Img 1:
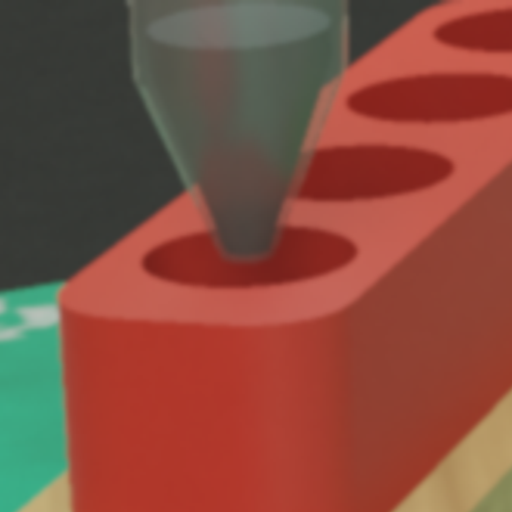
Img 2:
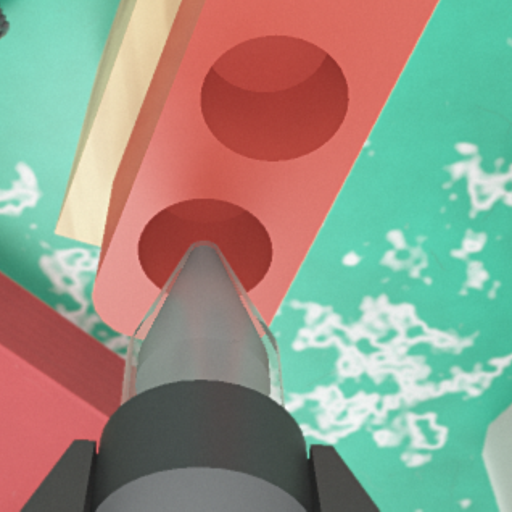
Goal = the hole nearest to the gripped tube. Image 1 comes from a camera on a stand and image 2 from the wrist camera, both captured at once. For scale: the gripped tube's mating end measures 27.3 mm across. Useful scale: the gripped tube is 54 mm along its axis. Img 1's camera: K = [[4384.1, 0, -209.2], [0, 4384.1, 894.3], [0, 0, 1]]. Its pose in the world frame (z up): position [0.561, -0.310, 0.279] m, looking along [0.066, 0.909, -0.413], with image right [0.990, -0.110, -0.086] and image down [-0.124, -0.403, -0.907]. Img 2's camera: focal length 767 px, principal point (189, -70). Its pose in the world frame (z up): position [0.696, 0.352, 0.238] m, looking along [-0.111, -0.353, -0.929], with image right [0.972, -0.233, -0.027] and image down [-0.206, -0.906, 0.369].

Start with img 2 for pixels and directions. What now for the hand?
It's lined up and straight, so push it straight in.
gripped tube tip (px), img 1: (247, 254)
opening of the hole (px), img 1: (249, 256)
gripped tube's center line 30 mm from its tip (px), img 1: (238, 26)
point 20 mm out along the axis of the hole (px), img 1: (242, 105)
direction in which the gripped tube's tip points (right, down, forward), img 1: [0.08, 0.91, 0.41]
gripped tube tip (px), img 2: (203, 253)
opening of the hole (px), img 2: (205, 252)
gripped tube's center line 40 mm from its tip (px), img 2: (202, 444)
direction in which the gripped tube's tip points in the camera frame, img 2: [0.02, -0.37, 0.93]
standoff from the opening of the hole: 0.2 mm
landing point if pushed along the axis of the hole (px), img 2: (203, 252)
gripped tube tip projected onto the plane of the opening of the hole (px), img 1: (247, 256)
